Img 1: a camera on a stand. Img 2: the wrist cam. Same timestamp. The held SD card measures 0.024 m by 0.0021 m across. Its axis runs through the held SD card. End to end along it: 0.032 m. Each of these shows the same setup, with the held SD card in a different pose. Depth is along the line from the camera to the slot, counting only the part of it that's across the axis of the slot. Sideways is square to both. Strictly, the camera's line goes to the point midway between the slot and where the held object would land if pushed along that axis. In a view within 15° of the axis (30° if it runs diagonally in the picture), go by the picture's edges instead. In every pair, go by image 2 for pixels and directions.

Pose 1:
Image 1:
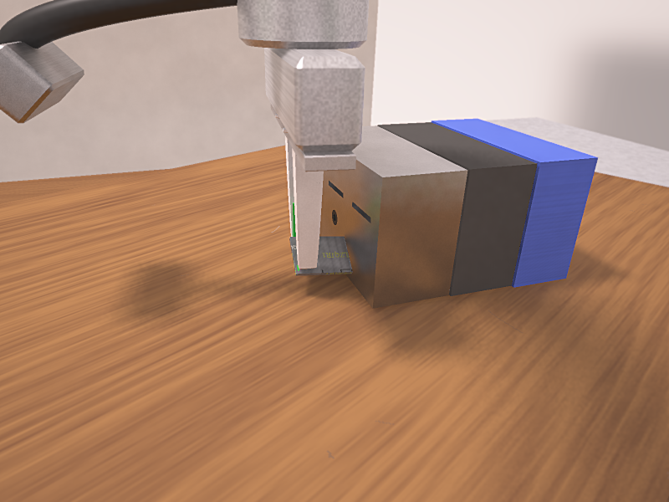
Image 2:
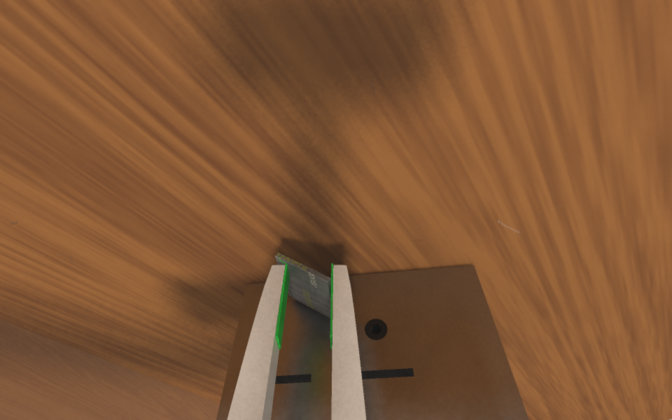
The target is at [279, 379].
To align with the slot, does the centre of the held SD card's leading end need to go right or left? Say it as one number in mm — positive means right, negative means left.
-24.3

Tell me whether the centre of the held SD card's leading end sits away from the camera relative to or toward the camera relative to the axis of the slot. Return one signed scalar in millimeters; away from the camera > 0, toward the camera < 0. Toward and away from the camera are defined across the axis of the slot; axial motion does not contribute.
21.1

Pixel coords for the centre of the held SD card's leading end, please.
[312, 306]

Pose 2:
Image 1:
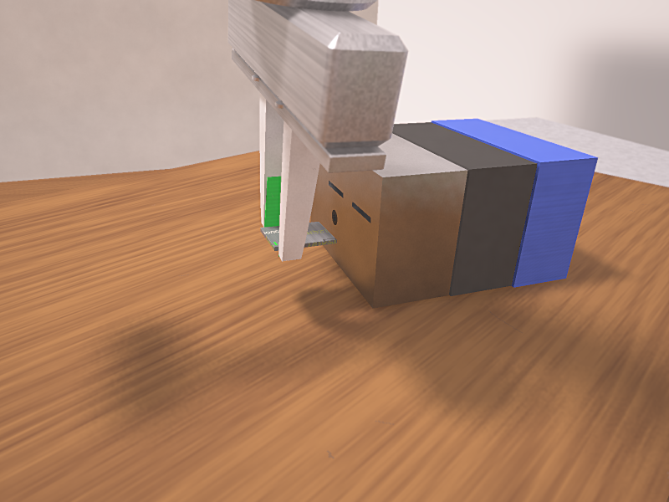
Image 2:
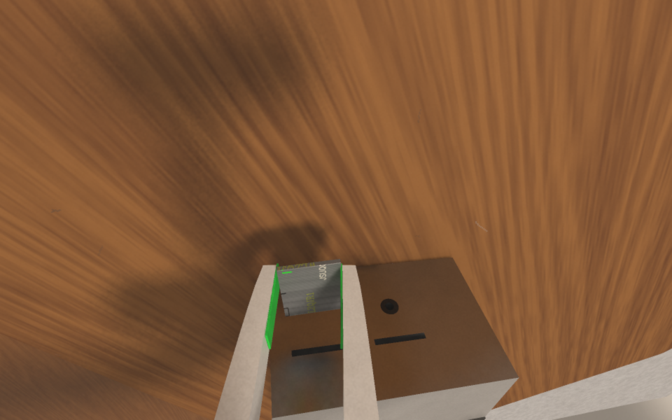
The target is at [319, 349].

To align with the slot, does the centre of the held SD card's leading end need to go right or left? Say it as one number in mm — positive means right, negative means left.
3.1

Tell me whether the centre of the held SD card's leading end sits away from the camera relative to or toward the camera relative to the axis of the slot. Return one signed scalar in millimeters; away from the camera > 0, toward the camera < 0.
7.9

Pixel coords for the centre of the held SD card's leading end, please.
[313, 310]

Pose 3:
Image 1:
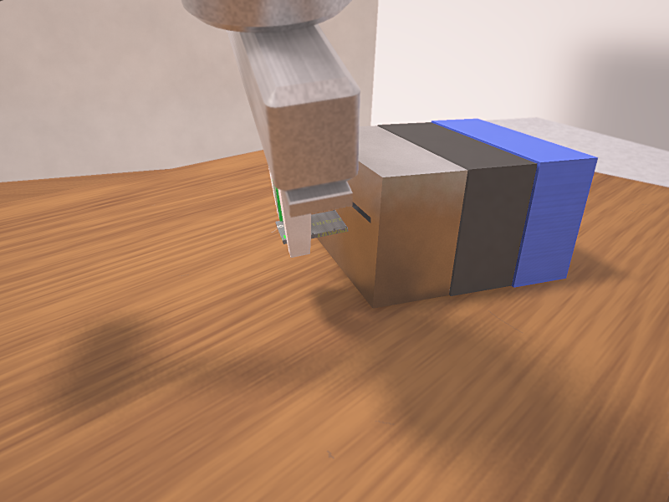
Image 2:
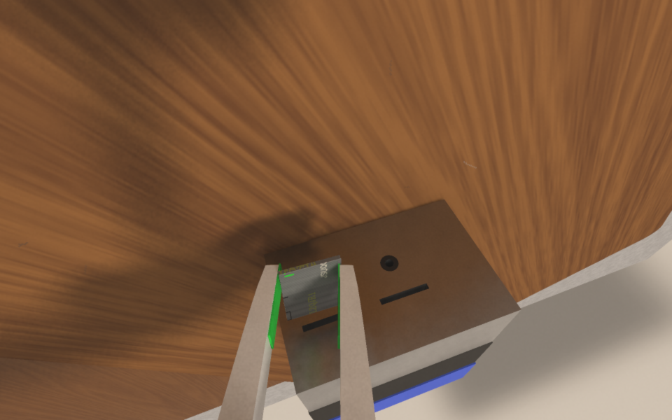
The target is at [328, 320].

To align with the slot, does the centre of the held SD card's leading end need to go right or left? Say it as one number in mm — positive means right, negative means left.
5.3

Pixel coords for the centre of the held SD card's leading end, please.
[314, 310]

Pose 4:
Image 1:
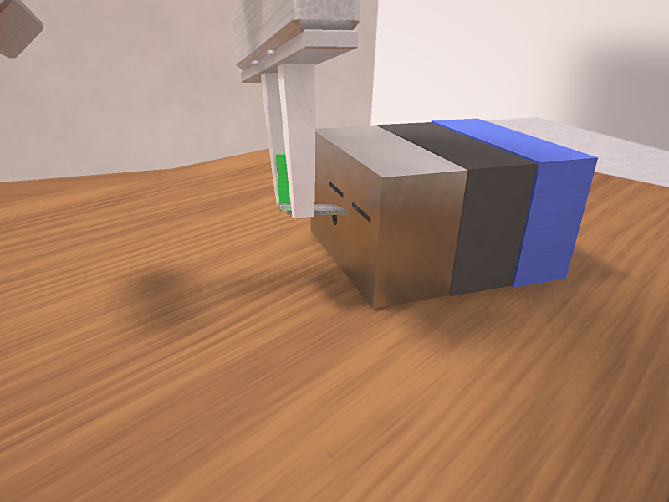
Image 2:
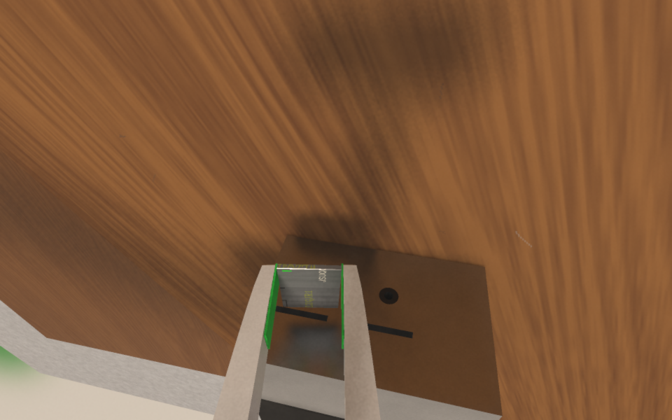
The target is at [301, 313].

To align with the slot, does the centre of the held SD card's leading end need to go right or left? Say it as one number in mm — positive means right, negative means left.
-4.7

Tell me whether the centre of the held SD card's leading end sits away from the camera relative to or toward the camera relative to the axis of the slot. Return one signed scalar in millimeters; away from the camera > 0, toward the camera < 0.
-2.1

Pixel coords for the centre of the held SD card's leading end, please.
[310, 305]

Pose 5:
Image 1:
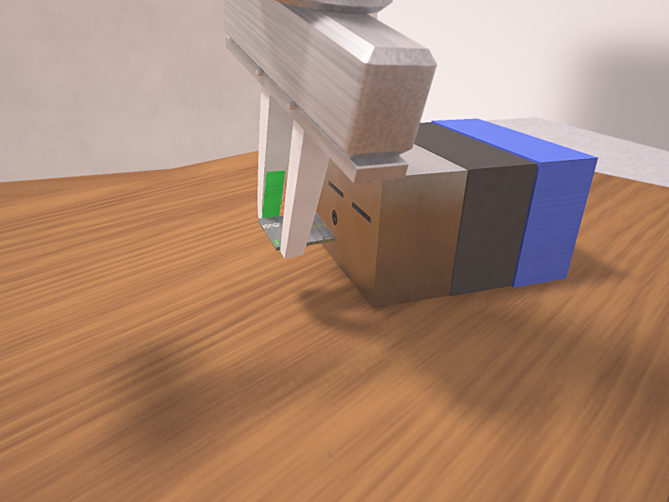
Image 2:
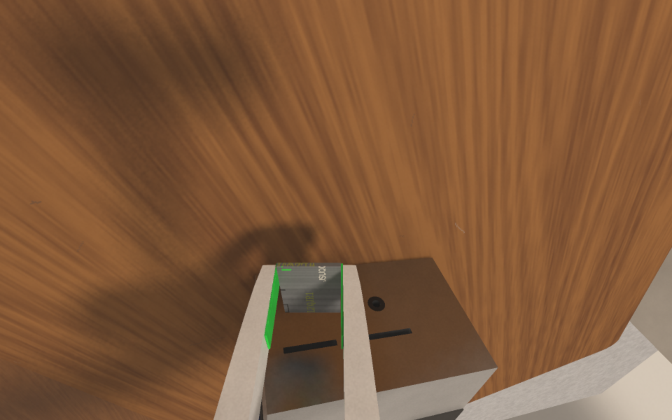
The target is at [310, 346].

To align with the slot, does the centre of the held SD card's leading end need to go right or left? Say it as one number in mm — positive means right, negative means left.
1.5

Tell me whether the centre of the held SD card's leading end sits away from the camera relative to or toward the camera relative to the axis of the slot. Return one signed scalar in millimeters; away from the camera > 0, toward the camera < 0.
5.4

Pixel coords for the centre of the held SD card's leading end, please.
[312, 310]

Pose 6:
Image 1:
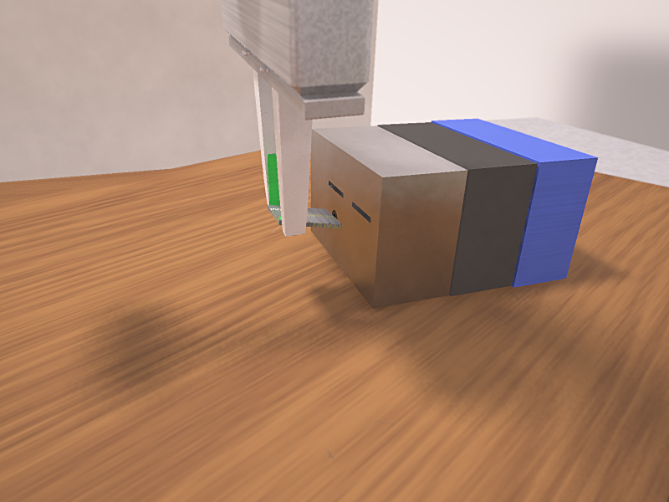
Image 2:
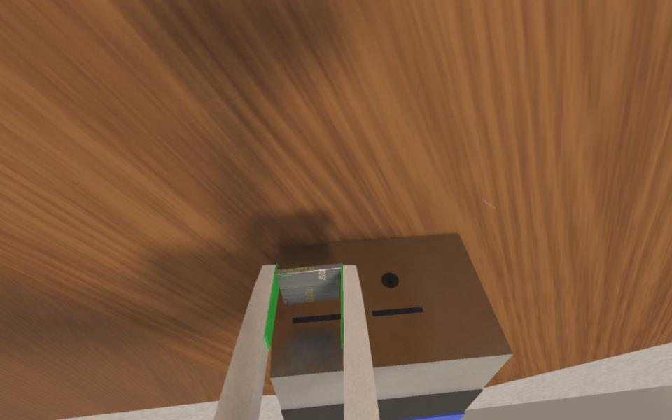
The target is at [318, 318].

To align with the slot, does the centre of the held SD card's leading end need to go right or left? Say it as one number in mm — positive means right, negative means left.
2.4

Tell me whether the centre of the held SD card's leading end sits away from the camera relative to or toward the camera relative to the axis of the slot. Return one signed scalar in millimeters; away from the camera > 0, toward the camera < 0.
1.1

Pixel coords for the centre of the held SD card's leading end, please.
[311, 299]
